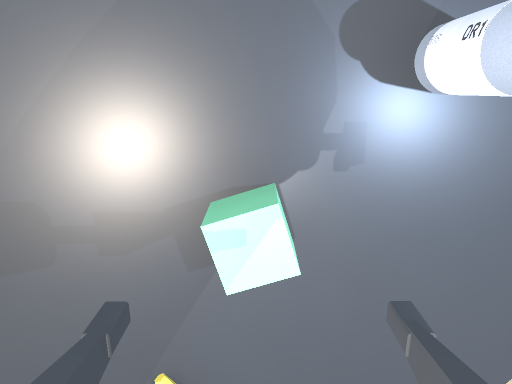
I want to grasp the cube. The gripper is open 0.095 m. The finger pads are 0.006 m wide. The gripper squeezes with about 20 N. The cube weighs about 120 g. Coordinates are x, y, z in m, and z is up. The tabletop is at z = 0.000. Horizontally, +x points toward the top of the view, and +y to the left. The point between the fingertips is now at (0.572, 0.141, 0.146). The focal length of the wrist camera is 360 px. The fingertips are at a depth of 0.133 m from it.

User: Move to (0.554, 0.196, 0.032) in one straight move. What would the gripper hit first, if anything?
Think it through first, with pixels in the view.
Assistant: Path of the gripper's tip: (258, 311) to (178, 236)
Height above the table: 0.146 m to 0.032 m
After 0.107 m, a finger hits the cube at (262, 249).
Answer: The cube

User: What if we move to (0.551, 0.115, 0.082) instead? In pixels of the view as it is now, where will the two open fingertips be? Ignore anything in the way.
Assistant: (220, 276) and (391, 276)

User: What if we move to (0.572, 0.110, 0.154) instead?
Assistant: (212, 324) and (484, 324)
